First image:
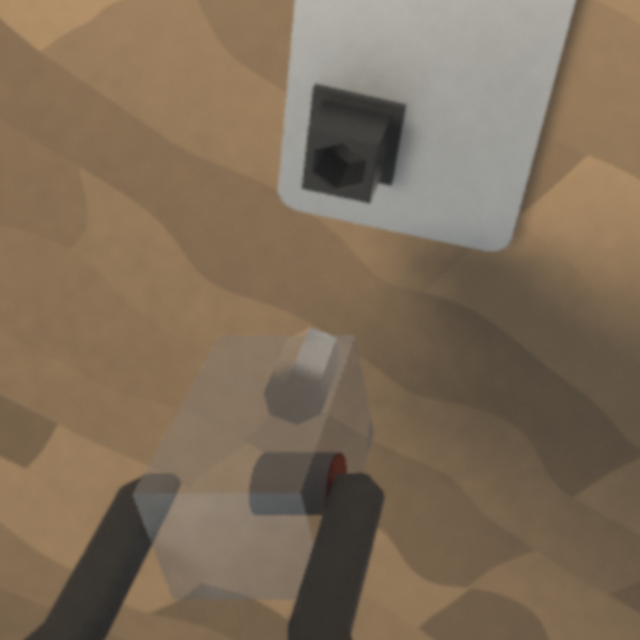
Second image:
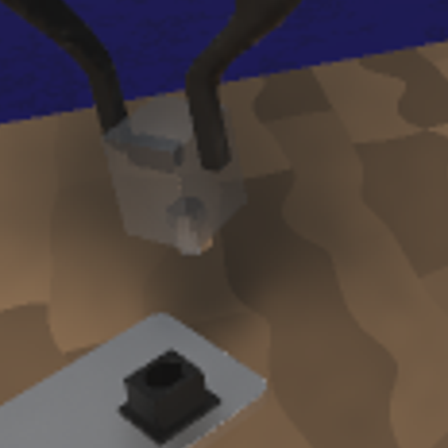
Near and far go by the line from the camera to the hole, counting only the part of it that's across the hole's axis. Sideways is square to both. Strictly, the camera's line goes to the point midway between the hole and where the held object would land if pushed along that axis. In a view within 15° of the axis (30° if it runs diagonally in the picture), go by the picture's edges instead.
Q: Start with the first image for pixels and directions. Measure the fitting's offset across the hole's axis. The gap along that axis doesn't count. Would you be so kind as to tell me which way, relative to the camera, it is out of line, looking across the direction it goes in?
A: Away from the camera

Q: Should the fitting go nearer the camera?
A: Yes

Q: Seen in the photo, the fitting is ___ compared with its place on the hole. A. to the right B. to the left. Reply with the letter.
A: A

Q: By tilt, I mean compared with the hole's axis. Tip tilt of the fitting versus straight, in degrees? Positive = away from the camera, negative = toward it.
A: +3°

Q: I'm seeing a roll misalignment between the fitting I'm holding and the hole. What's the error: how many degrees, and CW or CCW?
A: 15° CCW

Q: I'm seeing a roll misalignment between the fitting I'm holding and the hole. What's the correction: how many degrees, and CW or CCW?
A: 15° CW

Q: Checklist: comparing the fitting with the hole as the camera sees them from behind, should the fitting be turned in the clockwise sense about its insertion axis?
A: Yes
